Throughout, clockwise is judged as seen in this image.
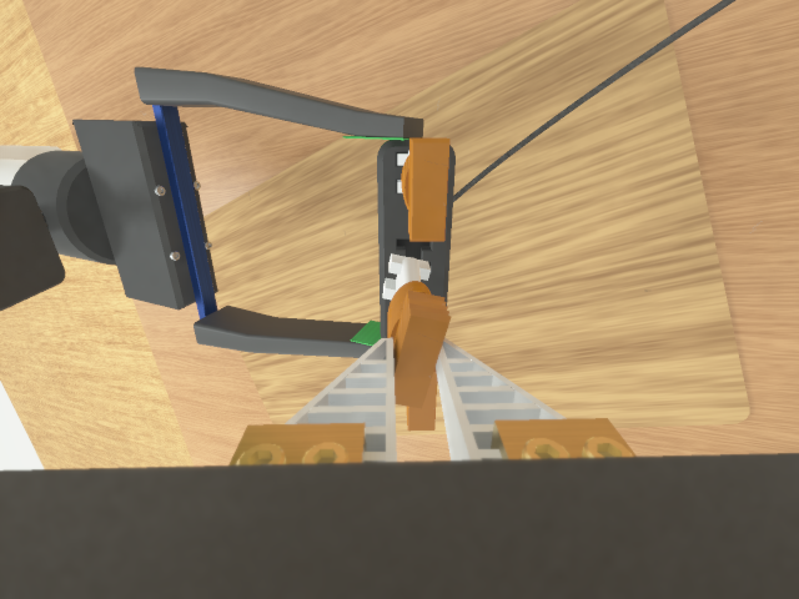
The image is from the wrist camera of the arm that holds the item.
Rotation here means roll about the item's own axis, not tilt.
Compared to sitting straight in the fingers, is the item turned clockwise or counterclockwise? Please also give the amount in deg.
13 deg clockwise
